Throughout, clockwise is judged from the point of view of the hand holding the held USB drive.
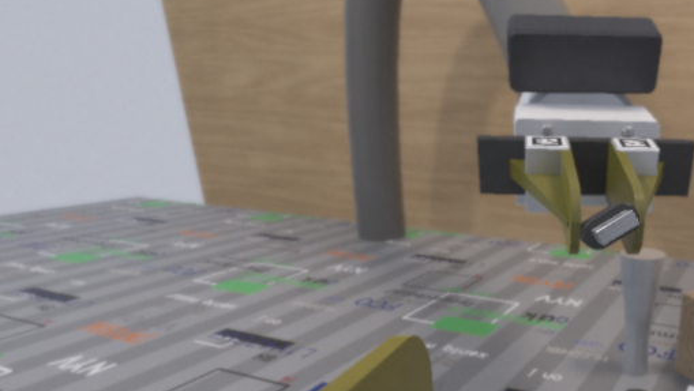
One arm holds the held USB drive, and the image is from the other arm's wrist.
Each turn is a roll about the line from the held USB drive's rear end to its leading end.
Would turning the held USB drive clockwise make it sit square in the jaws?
No
